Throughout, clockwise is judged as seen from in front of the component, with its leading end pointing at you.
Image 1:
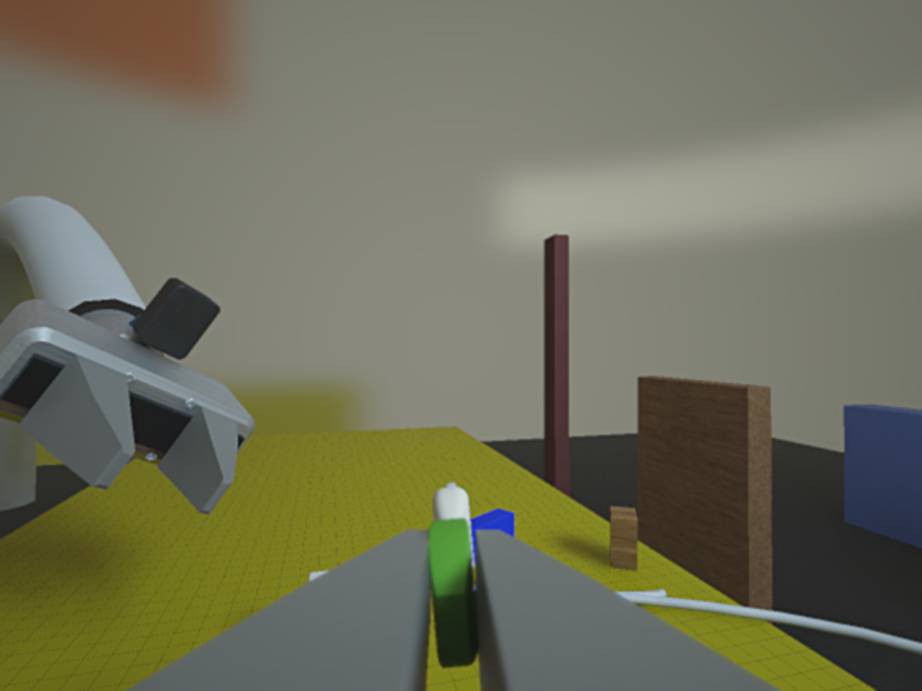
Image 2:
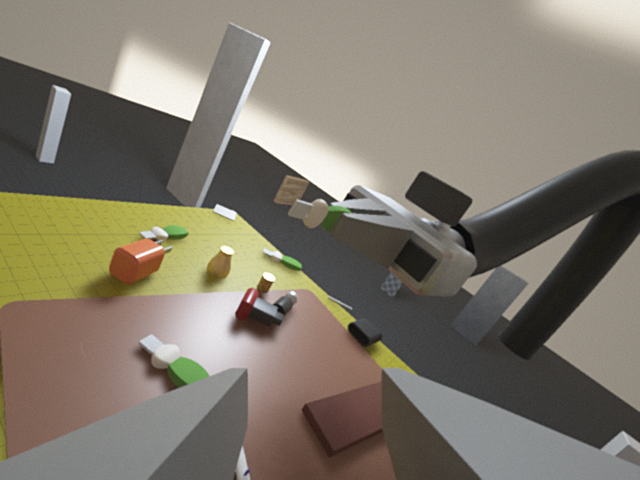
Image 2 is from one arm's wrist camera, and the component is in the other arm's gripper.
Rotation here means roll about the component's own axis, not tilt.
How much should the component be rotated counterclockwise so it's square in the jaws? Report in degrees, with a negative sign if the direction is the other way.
+5.2

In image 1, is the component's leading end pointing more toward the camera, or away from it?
away

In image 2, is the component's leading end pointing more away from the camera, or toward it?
toward

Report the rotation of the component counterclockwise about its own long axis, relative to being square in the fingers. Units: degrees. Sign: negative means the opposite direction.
-5.2
